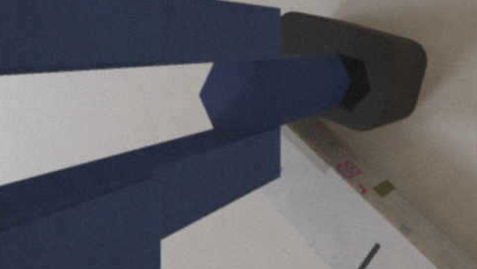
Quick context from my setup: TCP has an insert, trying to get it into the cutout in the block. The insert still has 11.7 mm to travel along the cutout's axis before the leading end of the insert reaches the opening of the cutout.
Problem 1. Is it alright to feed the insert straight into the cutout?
Not yet. Tilt the insert's back end 3° up in the image and 4° farther from the camera, pivoting on its tip. Twist it 15° clockwise, as seen from its back end. Shift the insert 0.7 mm down in the image and 1.0 mm closer to the camera. Then guide it straight in.
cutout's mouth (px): (344,81)
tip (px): (323,80)
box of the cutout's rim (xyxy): [322, 54, 368, 108]
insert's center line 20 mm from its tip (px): (290,86)
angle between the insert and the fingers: 0°
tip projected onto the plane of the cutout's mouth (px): (342,79)
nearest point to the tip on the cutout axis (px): (326,82)
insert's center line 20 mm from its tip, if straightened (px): (285,83)
